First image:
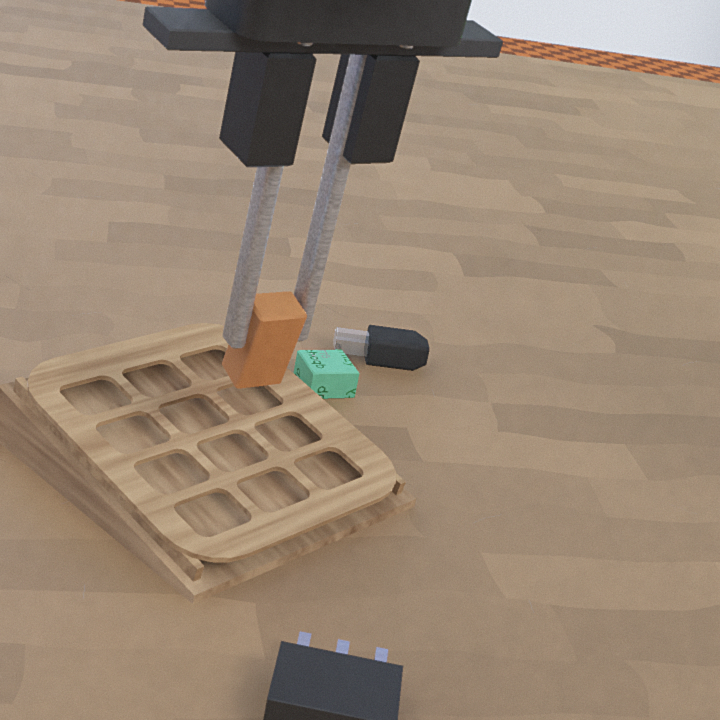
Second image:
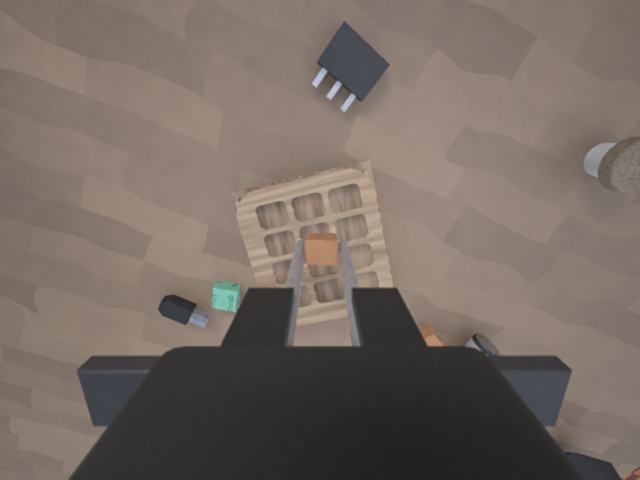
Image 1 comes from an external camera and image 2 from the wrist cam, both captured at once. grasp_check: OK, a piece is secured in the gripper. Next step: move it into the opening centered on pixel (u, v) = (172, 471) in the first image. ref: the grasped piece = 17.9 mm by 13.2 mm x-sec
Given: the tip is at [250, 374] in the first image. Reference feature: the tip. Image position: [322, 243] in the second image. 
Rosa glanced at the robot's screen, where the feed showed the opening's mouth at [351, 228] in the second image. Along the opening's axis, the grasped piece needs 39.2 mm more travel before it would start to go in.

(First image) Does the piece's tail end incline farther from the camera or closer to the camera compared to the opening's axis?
closer
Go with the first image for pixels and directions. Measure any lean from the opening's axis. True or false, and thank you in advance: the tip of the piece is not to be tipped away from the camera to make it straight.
True
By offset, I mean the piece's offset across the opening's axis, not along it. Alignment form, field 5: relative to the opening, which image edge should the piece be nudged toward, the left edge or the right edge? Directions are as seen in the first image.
Left edge
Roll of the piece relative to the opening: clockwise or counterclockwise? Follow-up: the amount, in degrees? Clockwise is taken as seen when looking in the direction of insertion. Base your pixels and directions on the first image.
clockwise, 14 degrees
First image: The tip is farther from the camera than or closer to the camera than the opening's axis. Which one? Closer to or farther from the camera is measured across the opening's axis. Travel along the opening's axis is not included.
farther
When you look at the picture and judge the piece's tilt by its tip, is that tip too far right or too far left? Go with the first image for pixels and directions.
The tip is too far left.
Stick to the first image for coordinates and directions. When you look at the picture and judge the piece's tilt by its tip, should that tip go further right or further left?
The tip should go further right.
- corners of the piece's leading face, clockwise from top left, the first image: [223, 365], [264, 361], [278, 383], [236, 388]
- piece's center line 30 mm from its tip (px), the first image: [275, 307]
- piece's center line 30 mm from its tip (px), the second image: [321, 252]
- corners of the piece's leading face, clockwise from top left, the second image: [309, 234], [335, 234], [334, 252], [309, 251]
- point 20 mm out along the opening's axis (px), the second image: [353, 235]
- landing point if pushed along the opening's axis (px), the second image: [324, 229]
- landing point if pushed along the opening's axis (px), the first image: [224, 462]
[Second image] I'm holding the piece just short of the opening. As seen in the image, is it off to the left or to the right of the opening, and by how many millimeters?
To the left, 20.6 mm
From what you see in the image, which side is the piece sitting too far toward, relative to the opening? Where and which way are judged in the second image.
The left
